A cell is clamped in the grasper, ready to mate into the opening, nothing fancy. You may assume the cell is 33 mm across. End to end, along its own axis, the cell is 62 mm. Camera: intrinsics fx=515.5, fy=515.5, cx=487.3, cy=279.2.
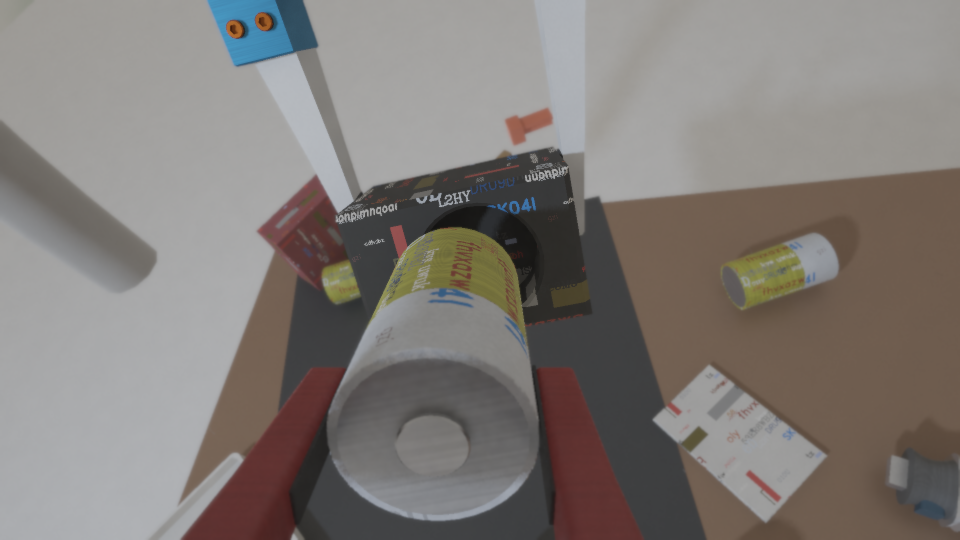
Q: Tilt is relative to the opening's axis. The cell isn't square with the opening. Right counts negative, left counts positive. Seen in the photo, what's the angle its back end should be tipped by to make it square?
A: 1.9°
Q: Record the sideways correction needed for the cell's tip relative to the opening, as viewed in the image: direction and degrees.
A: Right, 1.9°
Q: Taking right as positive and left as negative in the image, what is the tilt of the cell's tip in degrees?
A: -1.9°
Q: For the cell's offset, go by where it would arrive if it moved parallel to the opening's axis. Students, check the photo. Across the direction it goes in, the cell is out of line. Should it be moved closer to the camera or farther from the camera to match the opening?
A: Closer
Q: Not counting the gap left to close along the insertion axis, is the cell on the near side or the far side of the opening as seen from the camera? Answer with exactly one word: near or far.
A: far
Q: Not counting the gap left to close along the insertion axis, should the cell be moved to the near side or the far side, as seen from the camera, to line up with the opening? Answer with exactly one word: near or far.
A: near
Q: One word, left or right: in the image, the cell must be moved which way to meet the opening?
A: right
